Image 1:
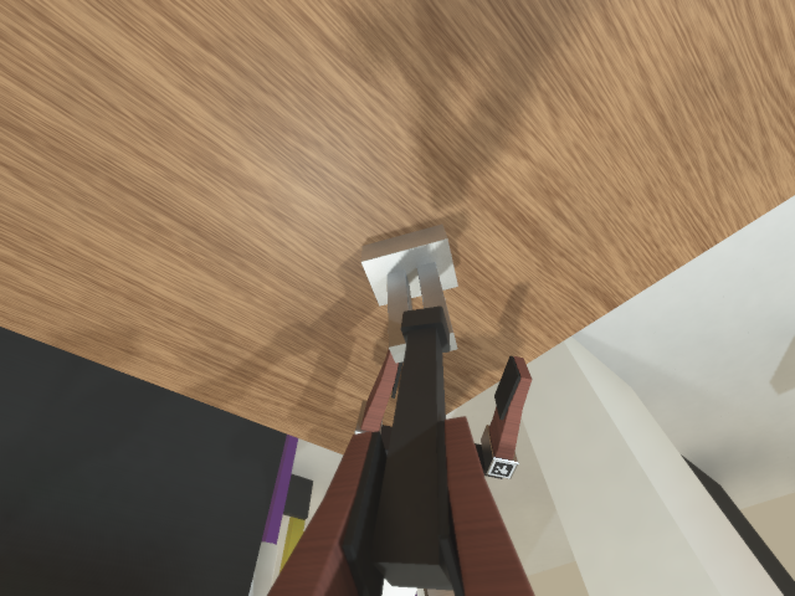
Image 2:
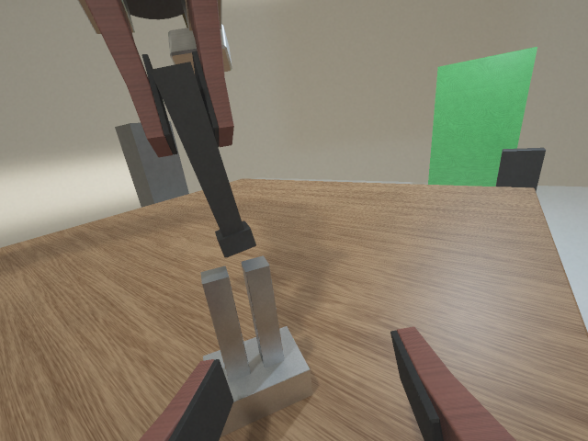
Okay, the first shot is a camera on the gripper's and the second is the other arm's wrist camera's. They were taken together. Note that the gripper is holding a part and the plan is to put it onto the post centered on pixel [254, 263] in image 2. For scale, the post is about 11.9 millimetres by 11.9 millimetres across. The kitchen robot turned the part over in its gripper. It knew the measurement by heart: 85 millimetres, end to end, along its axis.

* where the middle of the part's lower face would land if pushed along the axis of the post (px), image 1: (425, 318)
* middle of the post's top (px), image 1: (443, 343)
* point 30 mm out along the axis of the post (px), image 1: (455, 399)
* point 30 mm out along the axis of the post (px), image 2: (244, 204)

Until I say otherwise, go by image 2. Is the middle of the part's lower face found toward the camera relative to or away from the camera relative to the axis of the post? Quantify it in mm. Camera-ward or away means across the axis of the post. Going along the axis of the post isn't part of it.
away, 18 mm

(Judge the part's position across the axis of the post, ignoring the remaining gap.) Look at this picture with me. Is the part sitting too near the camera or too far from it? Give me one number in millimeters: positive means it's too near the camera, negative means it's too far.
-18 mm
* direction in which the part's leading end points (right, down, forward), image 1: [0.11, -0.58, 0.81]
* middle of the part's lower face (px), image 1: (426, 323)

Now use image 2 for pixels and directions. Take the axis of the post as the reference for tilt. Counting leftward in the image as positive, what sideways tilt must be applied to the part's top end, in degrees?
-9°

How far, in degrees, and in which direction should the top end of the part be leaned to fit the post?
9° to the right

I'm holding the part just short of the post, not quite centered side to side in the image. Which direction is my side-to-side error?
Leftward.

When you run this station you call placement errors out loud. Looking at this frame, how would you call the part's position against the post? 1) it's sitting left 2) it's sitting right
1
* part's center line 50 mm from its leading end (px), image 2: (203, 154)
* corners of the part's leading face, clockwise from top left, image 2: (221, 247), (250, 236), (257, 245), (224, 258)
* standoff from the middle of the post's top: 3 mm
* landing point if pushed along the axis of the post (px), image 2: (239, 251)
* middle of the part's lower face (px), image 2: (238, 246)
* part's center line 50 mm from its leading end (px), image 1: (421, 432)
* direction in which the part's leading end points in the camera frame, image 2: [0.25, 0.89, 0.37]

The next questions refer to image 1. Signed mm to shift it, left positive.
-6 mm
